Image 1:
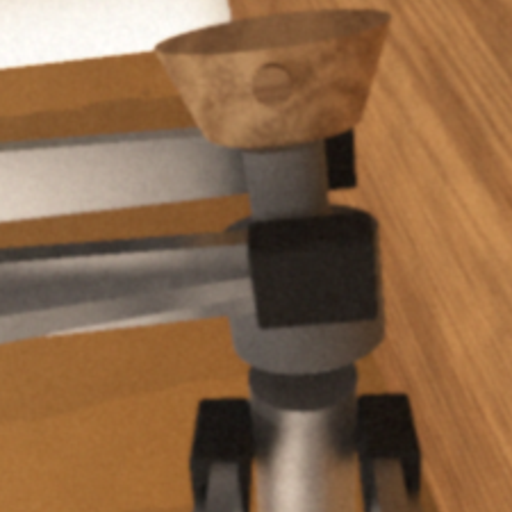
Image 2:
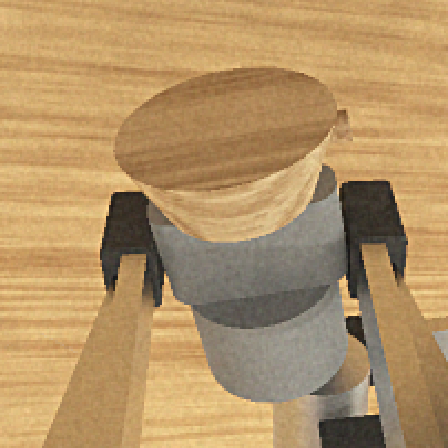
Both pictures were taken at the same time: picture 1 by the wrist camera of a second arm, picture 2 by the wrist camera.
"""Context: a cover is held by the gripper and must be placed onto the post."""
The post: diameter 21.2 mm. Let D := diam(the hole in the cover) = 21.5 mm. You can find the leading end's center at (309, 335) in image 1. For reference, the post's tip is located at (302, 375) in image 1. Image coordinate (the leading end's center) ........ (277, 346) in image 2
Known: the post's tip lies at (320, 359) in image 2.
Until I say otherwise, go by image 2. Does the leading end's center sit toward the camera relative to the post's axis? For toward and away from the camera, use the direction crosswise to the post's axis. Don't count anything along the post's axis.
no
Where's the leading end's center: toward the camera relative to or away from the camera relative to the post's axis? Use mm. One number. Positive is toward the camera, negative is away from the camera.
-0.9
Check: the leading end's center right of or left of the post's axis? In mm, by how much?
left, 9.2 mm
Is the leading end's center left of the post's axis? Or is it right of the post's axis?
left
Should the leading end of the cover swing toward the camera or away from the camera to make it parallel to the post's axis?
toward
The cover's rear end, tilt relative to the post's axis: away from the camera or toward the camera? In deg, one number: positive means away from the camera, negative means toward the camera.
-5.7
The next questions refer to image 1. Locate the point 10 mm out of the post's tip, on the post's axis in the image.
(301, 333)
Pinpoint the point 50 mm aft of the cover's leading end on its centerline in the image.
(277, 76)
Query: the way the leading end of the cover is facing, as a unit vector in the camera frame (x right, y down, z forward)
[0.12, 0.87, 0.48]
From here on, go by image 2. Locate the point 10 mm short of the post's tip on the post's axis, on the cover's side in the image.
(321, 323)
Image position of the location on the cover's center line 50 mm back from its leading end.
(232, 157)
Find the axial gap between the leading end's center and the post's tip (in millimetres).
2.7 mm
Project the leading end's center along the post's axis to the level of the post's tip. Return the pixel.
(277, 356)
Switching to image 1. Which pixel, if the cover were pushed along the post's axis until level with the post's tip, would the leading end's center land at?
(309, 345)
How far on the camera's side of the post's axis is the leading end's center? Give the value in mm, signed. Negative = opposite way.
-9.2
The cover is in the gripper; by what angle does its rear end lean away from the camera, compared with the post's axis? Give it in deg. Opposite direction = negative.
8.8
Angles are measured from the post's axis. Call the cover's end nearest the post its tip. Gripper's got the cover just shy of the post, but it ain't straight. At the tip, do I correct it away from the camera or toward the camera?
Away
